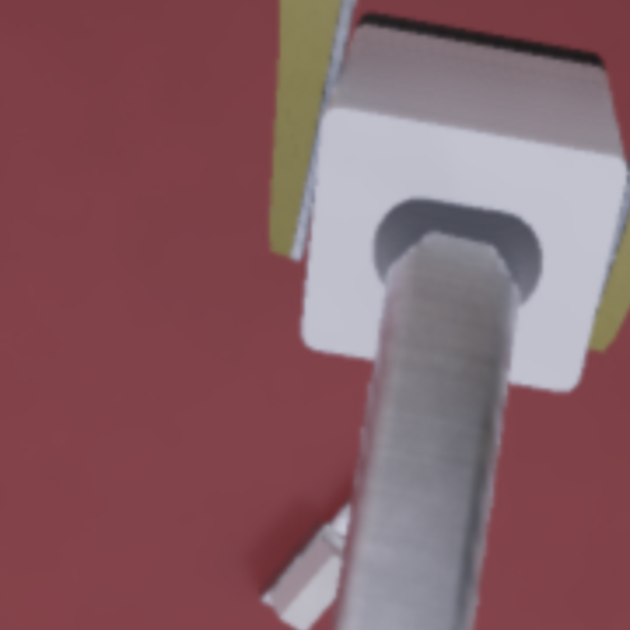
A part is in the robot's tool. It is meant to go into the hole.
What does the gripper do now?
Swing the part's back end 4° right and 33° toward the camera, pivoting on its leading end. Turn it 4° counterclockwise, as seen from its back end. Move the part 1.8 mm away from the camera. Then guide it straight in.
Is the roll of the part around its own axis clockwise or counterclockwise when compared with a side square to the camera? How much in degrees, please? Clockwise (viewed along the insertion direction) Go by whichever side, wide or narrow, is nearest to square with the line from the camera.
clockwise, 5°
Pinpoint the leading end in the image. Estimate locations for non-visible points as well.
(459, 251)
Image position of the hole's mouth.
(457, 258)
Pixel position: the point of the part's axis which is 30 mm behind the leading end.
(416, 534)
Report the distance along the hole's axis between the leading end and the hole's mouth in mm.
3.8 mm
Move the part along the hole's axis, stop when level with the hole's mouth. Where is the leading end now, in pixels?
(460, 238)
